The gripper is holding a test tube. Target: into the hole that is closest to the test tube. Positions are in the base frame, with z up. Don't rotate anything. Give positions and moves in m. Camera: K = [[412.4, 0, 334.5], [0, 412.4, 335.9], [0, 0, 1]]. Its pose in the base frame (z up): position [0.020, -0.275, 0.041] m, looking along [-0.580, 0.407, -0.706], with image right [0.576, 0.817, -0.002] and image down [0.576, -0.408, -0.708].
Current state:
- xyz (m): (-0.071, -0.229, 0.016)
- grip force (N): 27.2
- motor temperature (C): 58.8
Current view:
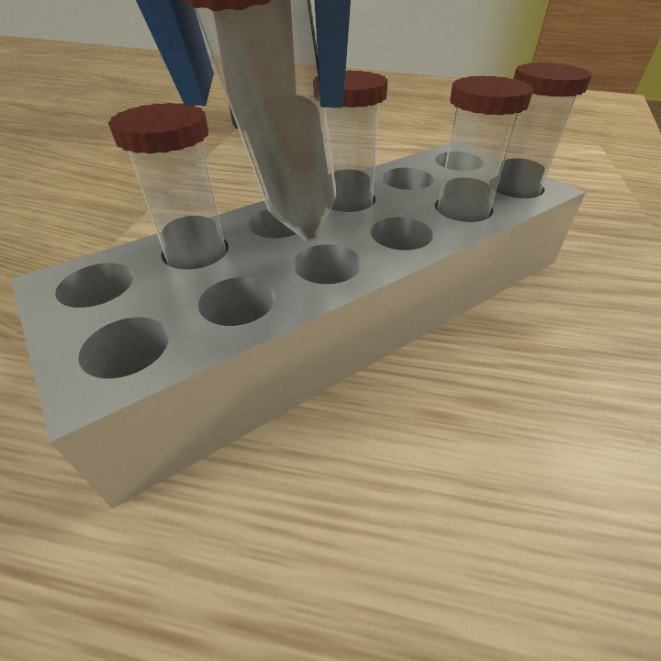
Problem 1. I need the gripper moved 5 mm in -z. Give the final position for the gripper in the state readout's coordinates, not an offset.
(-0.071, -0.229, 0.011)
